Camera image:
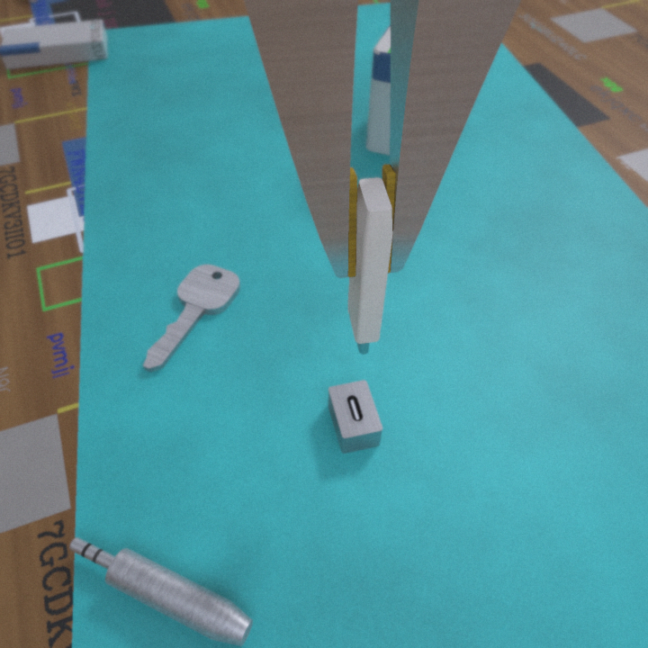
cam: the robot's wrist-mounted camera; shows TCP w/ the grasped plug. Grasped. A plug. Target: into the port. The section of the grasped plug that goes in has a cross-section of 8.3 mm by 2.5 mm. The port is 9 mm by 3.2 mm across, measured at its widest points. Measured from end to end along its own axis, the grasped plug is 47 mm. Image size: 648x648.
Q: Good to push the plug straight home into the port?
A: Not yet. Twist the plug 4.9° counterclockwise, as seen from its tail end. Then push it straight in.

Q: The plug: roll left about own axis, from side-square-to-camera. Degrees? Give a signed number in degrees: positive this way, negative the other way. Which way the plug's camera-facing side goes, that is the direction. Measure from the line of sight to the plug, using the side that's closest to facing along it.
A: -15.2
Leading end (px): x=361, y=341
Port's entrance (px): x=354, y=408
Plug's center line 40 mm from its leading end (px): x=372, y=220
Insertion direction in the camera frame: [-0.01, 0.64, 0.77]
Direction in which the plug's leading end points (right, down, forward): [-0.01, 0.64, 0.77]
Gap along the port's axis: 31.6 mm
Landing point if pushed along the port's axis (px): x=355, y=408
